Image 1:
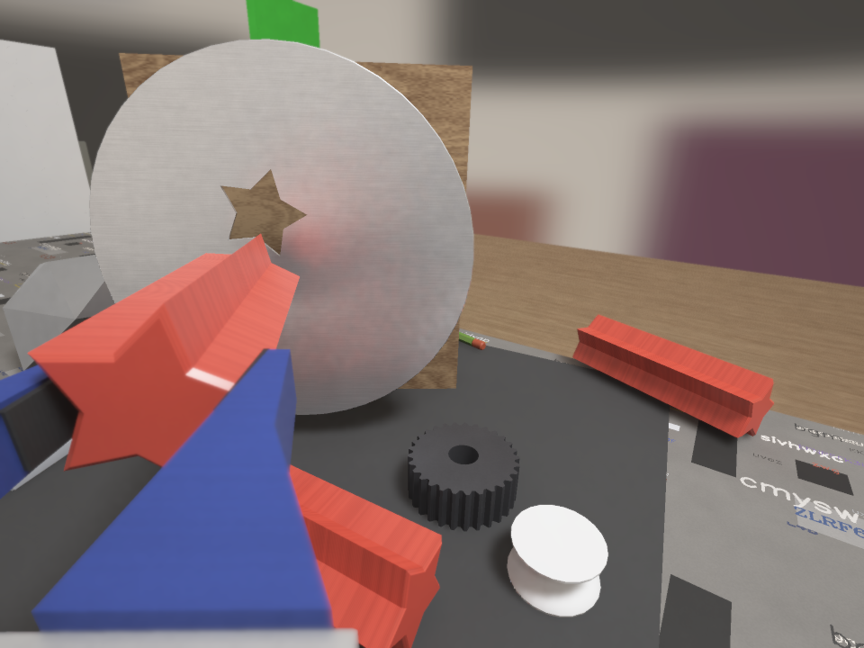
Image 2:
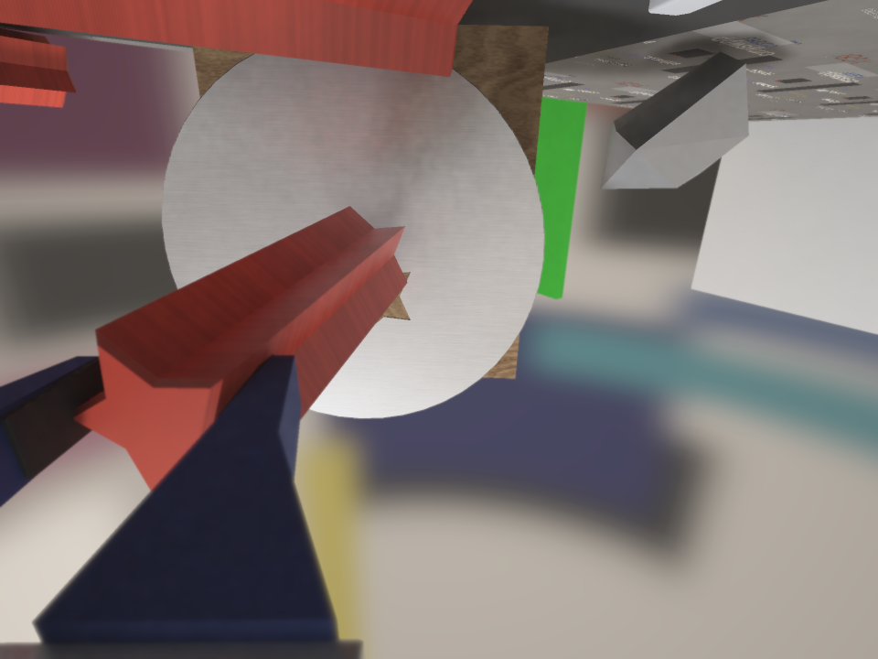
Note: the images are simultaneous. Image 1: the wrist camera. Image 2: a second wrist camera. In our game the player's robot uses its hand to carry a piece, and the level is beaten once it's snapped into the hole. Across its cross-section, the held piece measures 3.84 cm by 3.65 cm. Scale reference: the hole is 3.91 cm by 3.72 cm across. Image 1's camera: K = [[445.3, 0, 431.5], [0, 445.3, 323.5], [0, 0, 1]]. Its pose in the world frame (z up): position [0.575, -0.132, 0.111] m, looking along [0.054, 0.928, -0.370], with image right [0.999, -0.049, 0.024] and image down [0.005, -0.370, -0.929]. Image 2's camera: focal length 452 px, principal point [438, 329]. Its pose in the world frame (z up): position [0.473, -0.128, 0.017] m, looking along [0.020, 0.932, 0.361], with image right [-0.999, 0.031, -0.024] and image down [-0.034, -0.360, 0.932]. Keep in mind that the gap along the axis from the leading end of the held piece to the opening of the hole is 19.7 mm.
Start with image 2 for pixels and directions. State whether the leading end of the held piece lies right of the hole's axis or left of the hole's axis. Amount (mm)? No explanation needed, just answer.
1.6 mm right
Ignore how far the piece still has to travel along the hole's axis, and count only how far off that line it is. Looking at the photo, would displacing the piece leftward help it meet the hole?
Yes
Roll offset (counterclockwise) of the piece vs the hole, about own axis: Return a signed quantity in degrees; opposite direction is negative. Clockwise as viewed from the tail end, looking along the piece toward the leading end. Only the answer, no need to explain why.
+1
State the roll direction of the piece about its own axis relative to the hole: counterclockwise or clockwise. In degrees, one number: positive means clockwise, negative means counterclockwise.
-1
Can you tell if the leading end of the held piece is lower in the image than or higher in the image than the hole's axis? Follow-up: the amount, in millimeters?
24.6 mm higher
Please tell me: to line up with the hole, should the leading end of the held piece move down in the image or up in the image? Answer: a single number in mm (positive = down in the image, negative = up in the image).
+24.6
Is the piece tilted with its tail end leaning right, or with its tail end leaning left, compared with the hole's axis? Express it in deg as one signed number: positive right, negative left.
-9
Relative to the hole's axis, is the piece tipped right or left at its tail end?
Left
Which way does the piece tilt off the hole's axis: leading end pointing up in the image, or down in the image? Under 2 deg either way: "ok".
Up
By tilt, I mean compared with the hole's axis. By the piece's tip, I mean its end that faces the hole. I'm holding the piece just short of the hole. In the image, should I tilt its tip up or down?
Down
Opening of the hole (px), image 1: [261, 214]
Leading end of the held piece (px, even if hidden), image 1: [251, 278]
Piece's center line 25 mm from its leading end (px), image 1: [241, 291]
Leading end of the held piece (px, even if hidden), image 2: [369, 252]
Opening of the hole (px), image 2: [376, 295]
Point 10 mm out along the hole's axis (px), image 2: [372, 301]
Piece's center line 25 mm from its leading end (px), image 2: [346, 271]
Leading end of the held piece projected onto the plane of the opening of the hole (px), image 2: [376, 243]
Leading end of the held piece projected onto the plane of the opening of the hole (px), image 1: [265, 266]
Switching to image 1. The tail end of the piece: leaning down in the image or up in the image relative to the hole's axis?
Up
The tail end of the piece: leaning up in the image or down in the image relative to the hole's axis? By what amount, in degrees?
4 deg up
